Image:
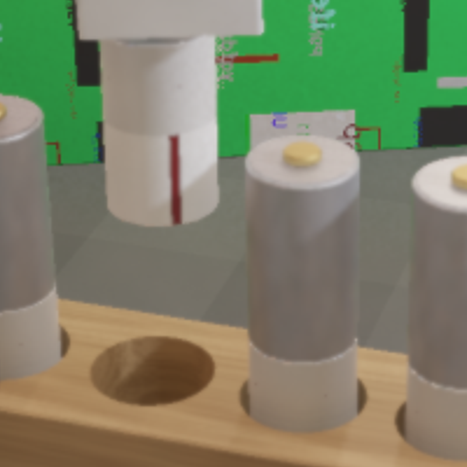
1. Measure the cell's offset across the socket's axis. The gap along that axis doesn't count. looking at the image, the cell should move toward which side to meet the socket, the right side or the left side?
the left side
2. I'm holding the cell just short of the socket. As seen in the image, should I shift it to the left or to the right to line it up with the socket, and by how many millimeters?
To the left, 2.3 mm
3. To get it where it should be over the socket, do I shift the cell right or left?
left
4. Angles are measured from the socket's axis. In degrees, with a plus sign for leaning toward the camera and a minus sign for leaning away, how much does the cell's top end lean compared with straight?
-4°
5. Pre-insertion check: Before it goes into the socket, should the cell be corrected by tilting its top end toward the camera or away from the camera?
Its top end should be tilted 4° toward the camera.
